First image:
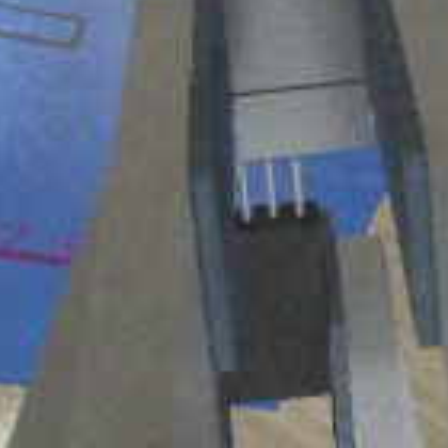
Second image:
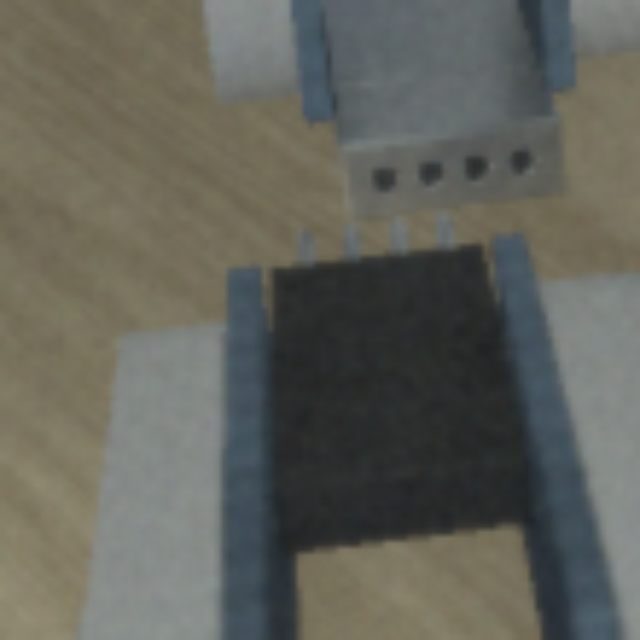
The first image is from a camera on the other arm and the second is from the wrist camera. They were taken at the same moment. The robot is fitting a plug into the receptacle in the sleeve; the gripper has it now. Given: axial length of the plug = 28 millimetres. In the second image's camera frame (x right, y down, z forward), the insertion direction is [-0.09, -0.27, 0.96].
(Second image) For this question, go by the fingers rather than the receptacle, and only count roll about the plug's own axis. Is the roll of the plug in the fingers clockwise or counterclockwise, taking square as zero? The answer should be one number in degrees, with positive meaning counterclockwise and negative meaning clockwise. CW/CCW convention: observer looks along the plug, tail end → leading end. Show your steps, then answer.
Across its leading end, its midline runs from (295, 239) to (450, 220)
Square in the fingers, that would run from (295, 239) to (450, 220)
So it's rolled about 0°
So: 0

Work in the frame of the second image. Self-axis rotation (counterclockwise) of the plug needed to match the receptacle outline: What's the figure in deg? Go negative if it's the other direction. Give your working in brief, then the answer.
Across its leading end, its midline runs from (295, 239) to (450, 220)
Matched to the receptacle, that would run from (295, 239) to (450, 220)
So it's rolled about 0°
So: 0

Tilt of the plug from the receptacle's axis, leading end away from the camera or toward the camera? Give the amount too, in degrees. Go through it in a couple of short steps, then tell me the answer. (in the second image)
If it were straight, the plug would be seen about 28° from end-on
It's seen about 26° from end-on
Its tail end leans 28 - 26 = 2° toward the camera, so its leading end points away from the camera
So: 2 degrees away

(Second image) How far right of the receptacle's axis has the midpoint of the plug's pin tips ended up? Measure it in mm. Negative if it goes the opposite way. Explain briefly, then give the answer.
Leading end at (373, 229), receptacle at (453, 171)
Gap along the axis ≈ 2.9 mm
Pushed straight in, it lands at (369, 205)
Its miss has a component of 89.0 px left
Scale that way ≈ 17.97 px/mm
Offset = 89.0 / 17.97 = 5.0 mm
So: -5.0

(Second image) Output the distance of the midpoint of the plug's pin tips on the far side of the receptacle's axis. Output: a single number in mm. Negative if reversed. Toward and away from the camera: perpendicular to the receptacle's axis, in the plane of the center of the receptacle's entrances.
+1.0
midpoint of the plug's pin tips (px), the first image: (255, 160)
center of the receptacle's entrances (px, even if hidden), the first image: (304, 139)
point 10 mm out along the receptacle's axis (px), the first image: (313, 224)
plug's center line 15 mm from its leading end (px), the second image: (388, 365)
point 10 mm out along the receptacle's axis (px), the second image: (473, 258)
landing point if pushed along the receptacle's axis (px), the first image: (252, 135)
